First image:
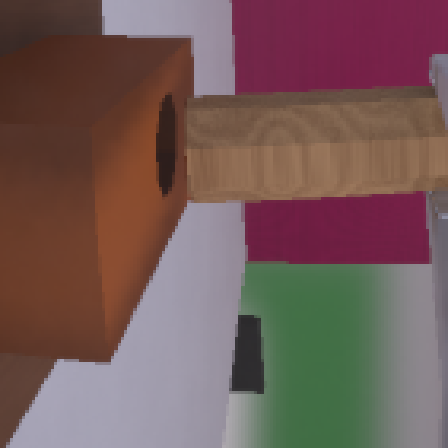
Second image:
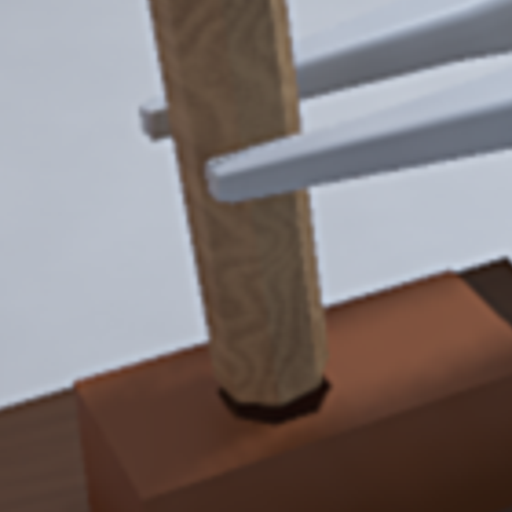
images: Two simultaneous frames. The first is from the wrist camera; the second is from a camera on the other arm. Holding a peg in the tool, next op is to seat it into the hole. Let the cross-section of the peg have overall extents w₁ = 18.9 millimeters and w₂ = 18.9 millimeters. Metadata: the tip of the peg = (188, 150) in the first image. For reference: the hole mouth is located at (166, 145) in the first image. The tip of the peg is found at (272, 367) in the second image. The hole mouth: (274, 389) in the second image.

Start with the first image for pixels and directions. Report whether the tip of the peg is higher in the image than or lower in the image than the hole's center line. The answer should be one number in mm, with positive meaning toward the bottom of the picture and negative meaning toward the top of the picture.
0.8

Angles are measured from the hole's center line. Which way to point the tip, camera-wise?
Away from the camera.

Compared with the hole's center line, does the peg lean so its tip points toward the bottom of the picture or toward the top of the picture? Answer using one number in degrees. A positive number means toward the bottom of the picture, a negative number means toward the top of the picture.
4

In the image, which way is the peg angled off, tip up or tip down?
Tip down

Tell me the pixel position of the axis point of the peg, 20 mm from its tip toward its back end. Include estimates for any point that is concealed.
(293, 145)

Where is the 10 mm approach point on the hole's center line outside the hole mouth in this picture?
(218, 147)

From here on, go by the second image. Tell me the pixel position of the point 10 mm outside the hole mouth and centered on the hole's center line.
(272, 344)

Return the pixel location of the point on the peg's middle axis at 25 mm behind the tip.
(256, 257)

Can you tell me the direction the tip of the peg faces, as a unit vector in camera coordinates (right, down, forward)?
[0.04, 0.80, 0.60]

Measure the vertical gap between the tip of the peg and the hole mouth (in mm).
4.3 mm

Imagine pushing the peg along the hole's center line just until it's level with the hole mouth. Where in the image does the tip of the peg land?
(273, 386)

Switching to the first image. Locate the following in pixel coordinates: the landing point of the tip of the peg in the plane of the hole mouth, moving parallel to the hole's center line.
(167, 149)
